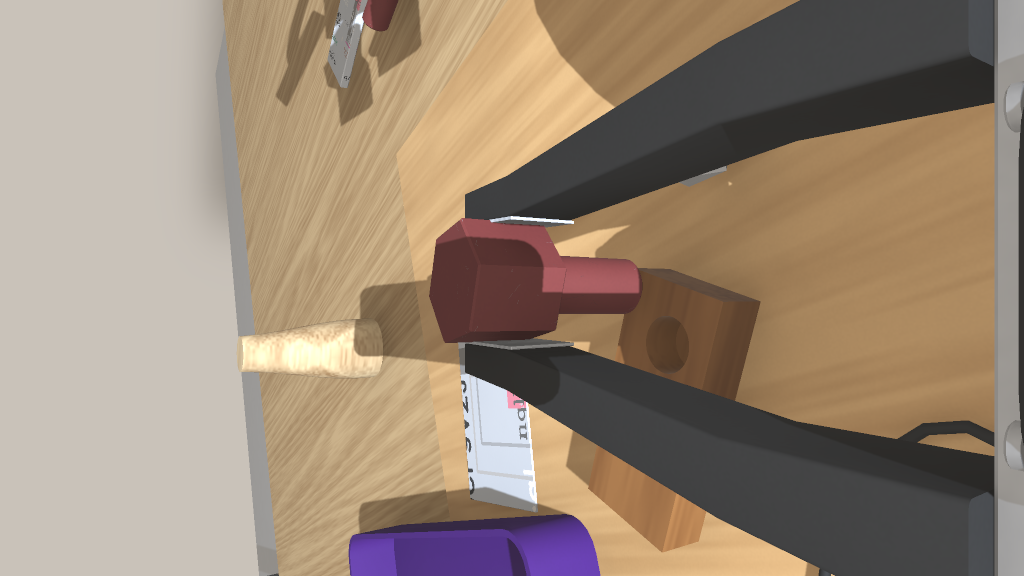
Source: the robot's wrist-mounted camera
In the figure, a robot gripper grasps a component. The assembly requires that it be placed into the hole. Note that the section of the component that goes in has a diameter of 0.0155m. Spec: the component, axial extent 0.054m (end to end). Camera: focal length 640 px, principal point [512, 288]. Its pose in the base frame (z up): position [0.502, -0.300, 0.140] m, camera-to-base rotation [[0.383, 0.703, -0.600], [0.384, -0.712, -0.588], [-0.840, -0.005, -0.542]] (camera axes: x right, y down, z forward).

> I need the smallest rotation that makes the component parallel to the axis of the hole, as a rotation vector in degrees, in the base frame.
[-2, 4, 0]

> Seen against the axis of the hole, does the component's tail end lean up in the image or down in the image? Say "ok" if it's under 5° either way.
ok

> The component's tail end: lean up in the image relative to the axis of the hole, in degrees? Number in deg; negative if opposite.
+1

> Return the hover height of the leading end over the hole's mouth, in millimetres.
5

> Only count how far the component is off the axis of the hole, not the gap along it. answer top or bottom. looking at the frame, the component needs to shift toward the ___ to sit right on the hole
bottom

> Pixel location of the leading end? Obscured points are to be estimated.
[626, 286]

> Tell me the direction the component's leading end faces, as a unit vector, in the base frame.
[0.06, 0.04, -1.00]

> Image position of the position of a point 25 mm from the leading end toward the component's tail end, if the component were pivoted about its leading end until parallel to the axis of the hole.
[556, 286]

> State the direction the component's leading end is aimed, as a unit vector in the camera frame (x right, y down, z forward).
[0.88, 0.02, 0.48]

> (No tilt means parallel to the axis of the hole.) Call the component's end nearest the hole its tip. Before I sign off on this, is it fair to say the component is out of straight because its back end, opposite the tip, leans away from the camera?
Yes

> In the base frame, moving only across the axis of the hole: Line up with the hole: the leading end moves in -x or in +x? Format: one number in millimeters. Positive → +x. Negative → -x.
+18

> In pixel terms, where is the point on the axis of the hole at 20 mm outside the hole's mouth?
[611, 348]

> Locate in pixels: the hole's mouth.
[666, 344]

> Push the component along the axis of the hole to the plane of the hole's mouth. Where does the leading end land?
[641, 286]

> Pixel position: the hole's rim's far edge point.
[646, 344]

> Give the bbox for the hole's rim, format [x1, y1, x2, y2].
[646, 315, 689, 373]

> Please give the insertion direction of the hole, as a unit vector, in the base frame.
[0.00, 0.00, -1.00]

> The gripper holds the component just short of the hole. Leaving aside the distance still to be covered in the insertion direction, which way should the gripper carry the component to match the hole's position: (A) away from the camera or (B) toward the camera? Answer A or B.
B

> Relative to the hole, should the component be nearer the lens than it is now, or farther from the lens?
Nearer
